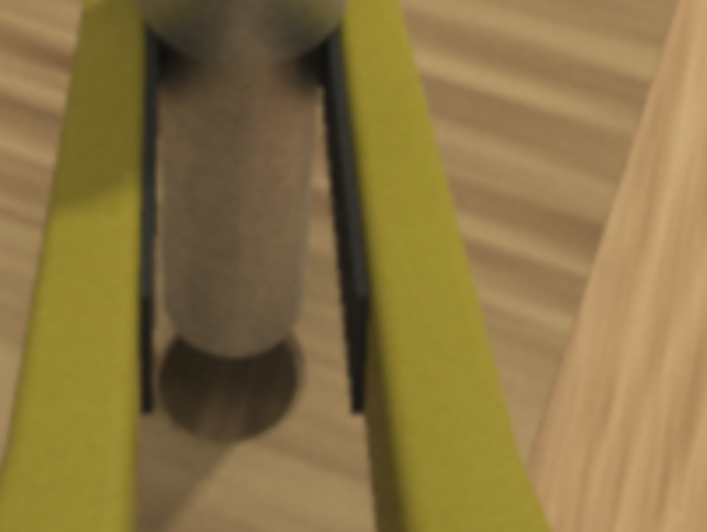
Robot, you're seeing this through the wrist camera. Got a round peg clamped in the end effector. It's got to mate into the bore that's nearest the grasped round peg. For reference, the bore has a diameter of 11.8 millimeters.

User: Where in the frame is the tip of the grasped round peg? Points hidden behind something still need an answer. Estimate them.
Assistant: (233, 292)

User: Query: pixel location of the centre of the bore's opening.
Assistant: (226, 372)

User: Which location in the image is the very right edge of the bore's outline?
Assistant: (297, 368)

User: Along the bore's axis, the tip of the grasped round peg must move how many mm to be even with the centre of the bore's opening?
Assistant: 8.2 mm

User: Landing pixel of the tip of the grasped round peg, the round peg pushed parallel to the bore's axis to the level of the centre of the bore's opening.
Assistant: (235, 342)

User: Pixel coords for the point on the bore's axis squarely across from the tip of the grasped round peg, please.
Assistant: (223, 323)

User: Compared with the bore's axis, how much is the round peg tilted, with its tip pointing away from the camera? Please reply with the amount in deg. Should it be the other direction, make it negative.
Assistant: -1

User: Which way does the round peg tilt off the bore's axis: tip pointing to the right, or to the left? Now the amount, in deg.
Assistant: 2° left

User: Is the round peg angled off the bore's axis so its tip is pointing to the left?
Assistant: Yes

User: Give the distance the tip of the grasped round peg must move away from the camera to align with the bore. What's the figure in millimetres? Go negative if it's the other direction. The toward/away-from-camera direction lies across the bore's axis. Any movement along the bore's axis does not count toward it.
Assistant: -2.7

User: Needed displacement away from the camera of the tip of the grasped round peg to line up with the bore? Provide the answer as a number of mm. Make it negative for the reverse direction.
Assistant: -2.7

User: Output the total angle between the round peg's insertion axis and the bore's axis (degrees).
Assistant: 3
